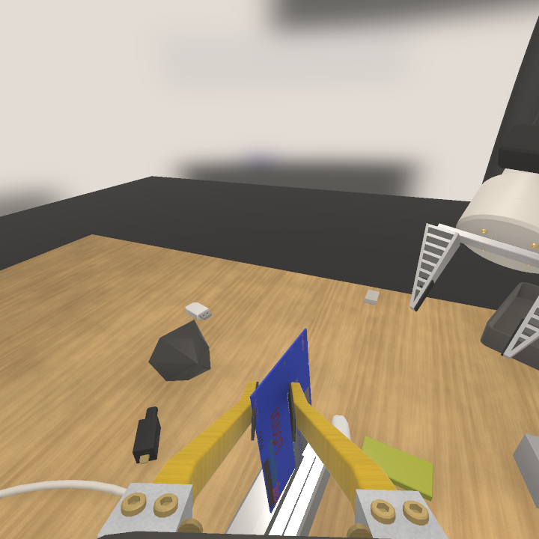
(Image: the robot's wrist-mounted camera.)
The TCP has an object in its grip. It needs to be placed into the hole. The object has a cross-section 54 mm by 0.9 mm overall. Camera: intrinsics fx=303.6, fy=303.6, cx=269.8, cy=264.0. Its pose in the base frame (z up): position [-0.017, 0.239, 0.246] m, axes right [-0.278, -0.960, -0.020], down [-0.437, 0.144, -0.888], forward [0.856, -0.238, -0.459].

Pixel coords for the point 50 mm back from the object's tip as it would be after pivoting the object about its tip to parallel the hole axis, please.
[295, 414]
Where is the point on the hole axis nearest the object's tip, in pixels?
[283, 489]
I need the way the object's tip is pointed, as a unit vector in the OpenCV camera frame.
[0.10, 0.91, 0.40]
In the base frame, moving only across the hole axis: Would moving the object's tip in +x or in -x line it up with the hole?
-x
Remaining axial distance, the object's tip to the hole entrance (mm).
8.1 mm
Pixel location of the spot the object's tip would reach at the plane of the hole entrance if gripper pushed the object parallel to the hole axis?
[293, 476]
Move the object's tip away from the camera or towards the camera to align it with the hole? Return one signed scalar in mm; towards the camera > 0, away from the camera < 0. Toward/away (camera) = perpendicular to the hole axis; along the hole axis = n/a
11.9
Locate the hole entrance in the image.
[283, 497]
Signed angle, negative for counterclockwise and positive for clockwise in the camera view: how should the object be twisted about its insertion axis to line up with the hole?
-2.3°
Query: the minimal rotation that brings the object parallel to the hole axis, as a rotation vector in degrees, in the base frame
[3, -5, 0]
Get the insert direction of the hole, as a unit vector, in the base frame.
[0.00, 0.00, -1.00]
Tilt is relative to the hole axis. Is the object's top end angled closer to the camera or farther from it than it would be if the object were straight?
It's angled farther from the camera.
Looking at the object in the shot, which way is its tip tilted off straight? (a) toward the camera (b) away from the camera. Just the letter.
a
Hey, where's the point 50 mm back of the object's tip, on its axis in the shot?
[287, 409]
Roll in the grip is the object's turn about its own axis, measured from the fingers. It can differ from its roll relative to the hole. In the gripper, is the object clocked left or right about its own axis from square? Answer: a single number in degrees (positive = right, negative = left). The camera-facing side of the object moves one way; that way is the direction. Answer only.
-31.1
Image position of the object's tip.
[294, 468]
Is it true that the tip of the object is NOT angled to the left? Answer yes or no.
yes
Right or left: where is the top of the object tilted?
left
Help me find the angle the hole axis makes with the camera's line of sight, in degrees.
25.2°
